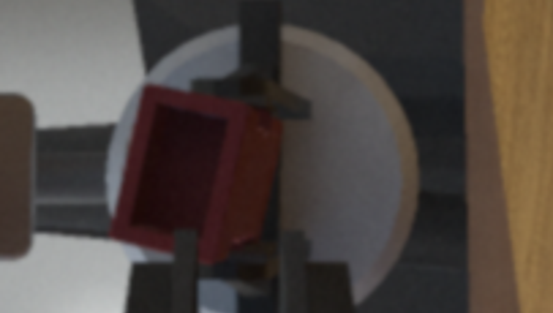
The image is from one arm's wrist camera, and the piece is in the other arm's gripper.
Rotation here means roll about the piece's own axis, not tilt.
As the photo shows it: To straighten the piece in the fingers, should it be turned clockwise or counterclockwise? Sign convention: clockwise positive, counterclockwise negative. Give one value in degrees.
-12

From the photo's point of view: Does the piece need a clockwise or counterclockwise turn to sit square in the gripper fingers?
counterclockwise

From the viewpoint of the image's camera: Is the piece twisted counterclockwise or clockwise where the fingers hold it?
clockwise

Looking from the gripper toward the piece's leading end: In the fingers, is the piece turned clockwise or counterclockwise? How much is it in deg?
counterclockwise, 12 degrees
